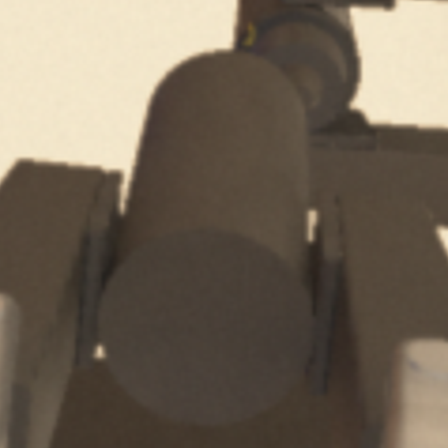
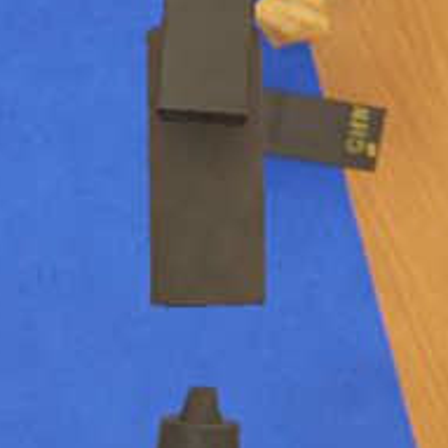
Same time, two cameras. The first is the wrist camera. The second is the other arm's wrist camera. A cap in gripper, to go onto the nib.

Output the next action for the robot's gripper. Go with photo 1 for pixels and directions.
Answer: Swing the cap's tail end 5° toward the viewer, pivoting on its leading end. Move the cap 8.2 mm to the right. Then slide it straight on.
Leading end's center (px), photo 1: [225, 124]
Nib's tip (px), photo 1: [297, 100]
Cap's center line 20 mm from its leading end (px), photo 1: [217, 207]
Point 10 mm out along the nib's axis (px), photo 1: [298, 126]
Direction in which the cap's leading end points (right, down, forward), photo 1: [0.04, -0.21, 0.98]
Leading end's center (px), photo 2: [208, 304]
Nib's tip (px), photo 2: [203, 387]
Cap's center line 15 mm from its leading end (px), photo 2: [206, 207]
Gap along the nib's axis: 11.8 mm
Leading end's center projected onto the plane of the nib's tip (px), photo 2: [202, 380]
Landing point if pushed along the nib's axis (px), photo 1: [228, 93]
